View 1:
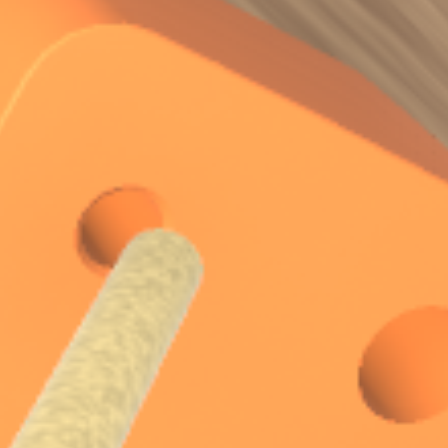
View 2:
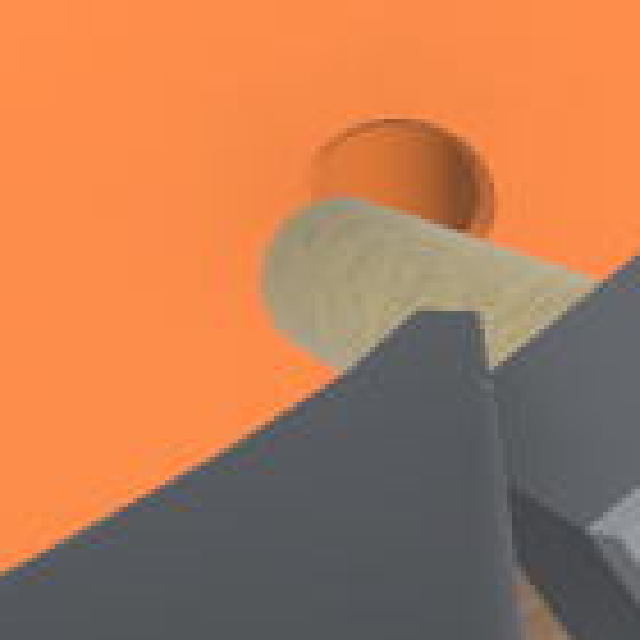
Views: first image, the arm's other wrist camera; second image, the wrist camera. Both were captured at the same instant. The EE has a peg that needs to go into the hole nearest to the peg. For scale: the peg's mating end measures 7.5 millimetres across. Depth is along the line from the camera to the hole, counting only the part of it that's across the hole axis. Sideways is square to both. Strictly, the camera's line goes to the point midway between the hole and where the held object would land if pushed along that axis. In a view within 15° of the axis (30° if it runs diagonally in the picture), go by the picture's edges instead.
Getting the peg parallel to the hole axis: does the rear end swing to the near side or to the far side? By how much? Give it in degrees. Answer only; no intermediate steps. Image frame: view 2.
far side, 28°

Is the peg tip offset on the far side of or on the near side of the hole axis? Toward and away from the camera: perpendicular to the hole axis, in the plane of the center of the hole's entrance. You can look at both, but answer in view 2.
far side

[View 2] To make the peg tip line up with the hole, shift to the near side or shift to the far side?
near side

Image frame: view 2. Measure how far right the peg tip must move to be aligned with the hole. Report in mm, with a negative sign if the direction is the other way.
2.6

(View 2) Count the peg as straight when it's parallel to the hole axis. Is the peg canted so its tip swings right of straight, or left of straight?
Left

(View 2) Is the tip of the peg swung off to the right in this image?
No.
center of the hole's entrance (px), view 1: x=124, y=232
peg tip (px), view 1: x=162, y=266
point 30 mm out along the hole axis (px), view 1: x=234, y=387
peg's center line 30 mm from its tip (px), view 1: x=75, y=430
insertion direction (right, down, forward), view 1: [-0.25, -0.58, 0.77]
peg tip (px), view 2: x=340, y=277
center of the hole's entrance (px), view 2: x=396, y=204
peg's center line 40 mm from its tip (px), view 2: x=572, y=383
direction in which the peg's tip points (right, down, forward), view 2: [-0.28, 0.05, 0.96]
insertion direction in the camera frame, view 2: [-0.05, -0.42, 0.91]
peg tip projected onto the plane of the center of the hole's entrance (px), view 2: x=342, y=227
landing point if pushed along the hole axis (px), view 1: x=148, y=247
